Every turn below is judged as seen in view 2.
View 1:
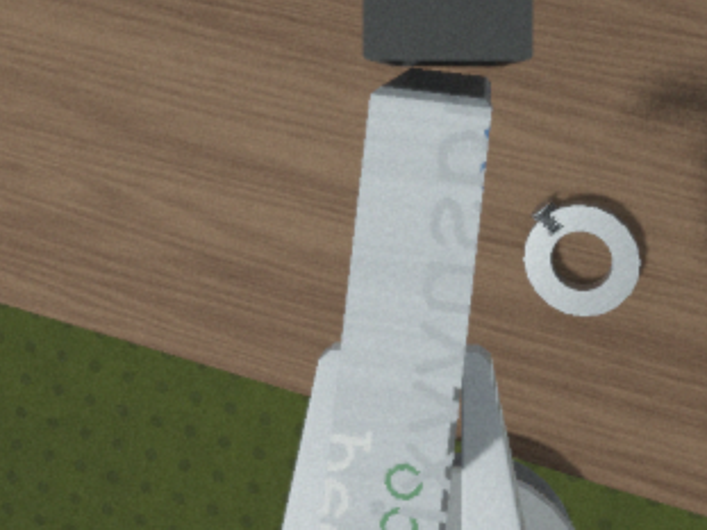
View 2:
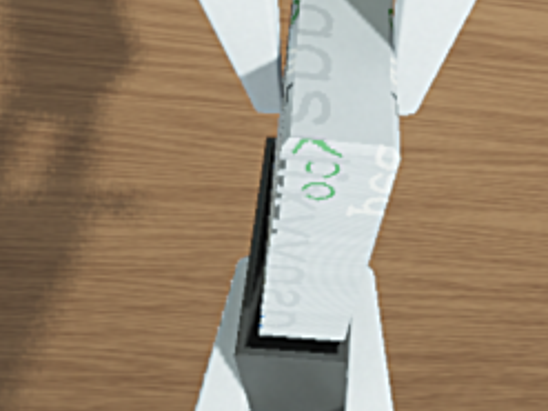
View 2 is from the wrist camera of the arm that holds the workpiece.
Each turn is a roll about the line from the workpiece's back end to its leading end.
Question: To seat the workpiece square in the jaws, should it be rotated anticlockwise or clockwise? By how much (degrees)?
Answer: 1° anticlockwise
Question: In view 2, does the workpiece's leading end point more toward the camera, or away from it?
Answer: away
